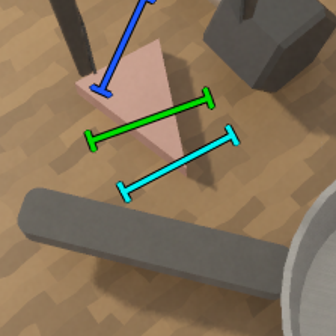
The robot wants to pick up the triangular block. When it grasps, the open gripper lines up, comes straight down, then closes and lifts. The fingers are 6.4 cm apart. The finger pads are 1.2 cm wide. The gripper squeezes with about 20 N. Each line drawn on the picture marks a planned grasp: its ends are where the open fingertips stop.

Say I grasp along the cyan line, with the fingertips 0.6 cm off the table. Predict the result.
It's held firmly, and lifts cleanly.
